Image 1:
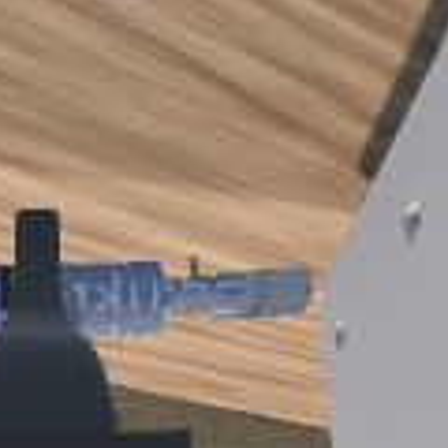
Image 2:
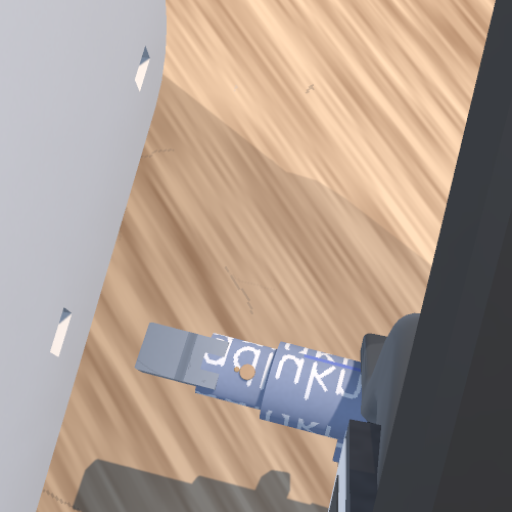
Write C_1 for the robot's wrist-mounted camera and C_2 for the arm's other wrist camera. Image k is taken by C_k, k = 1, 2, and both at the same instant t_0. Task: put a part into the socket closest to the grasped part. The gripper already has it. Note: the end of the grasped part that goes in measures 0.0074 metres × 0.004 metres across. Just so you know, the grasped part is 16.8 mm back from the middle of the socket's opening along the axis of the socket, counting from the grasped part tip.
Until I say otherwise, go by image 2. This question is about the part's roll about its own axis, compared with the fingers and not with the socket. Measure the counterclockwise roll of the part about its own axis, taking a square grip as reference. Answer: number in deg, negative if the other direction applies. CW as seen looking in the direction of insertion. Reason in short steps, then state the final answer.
Across its leading end, its midline runs from (136, 370) to (152, 324)
Square in the fingers, that would run from (140, 368) to (148, 324)
So it's rolled about 30° clockwise
Final answer: -30

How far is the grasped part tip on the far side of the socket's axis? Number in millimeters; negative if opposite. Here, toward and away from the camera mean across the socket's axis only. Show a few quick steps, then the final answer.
Image 2: leading end at (144, 346), socket at (61, 332)
Image 1: leading end at (306, 291), socket at (411, 220)
Let g be the gap along the axis, d the offset away from image 2's camera, and s the offset downward in image 2
s ≈ 0.0 mm
In image 2 it looks 12.4 mm out along the axis: 0.94 g + 0.35 d = 12.4
In image 1 it looks 8.3 mm across the axis (down is positive): -0.86 d - 0.5 s = 8.3
Solving: g = 16.8 mm, d = -9.7 mm
Final answer: -9.7

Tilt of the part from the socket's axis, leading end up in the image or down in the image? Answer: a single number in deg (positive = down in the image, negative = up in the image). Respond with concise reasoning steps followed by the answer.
Leading end at (144, 346)
30 mm back along its center line: (331, 395)
If it were straight, that would be at (334, 380)
The difference has a component of 15.0 px down in the image
At about 6.56 px/mm, that's 15.0 / 6.56 = 2.3 mm
Its tail end leans asin(2.3 / 30) = 4° that way, so its leading end points up in the image
Final answer: -4

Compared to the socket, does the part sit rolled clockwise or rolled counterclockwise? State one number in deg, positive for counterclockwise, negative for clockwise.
+3

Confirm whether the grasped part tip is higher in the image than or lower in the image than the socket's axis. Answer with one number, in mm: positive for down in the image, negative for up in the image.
0.0

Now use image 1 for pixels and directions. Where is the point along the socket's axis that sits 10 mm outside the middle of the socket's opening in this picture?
(343, 226)

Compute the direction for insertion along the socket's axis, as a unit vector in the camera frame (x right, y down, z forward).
[1.00, -0.05, 0.03]

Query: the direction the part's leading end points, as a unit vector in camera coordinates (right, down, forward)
[1.00, 0.00, 0.09]

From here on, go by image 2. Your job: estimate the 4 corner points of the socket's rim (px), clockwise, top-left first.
(63, 307), (72, 313), (58, 357), (49, 352)

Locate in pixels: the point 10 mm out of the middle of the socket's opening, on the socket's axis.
(119, 342)

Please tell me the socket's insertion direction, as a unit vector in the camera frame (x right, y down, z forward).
[-0.98, -0.17, 0.00]

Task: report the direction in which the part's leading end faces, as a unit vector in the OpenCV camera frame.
[-0.97, -0.25, 0.03]

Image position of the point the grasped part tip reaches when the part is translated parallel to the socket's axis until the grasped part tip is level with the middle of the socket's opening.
(38, 327)

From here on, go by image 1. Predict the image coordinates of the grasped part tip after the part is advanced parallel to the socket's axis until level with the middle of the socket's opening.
(425, 279)

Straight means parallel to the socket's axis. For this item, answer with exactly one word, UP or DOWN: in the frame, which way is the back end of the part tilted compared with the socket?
UP

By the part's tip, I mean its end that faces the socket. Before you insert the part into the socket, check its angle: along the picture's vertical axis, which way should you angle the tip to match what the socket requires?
Up

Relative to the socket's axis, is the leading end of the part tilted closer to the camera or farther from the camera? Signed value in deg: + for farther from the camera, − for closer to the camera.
+4

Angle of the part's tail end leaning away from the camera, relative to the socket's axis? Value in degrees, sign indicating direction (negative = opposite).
-4

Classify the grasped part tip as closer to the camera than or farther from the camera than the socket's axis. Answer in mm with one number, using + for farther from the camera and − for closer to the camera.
-4.6

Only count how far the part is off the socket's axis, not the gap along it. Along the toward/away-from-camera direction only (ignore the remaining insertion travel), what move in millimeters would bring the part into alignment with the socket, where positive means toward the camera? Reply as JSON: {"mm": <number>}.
{"mm": -4.6}
